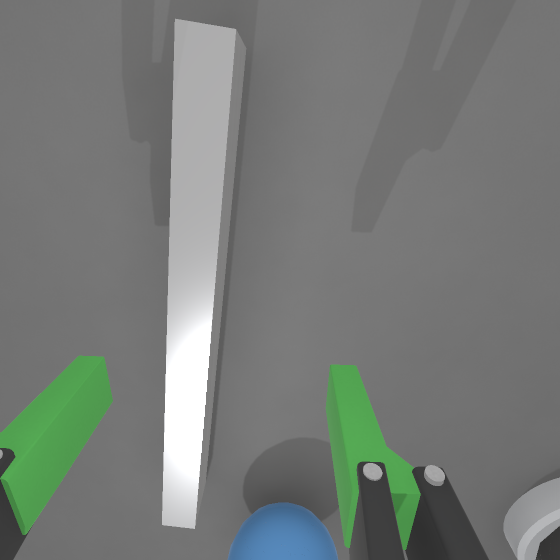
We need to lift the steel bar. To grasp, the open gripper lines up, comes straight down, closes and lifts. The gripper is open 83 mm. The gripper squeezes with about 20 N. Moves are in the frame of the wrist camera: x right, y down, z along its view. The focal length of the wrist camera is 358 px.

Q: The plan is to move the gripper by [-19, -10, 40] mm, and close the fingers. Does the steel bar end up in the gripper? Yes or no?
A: Yes

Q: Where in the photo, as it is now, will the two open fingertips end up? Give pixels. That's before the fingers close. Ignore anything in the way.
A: [108, 337] and [277, 343]

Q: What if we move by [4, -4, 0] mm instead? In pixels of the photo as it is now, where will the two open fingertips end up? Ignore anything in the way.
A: [118, 370] and [337, 377]

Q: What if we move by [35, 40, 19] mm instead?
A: [209, 459] and [402, 466]
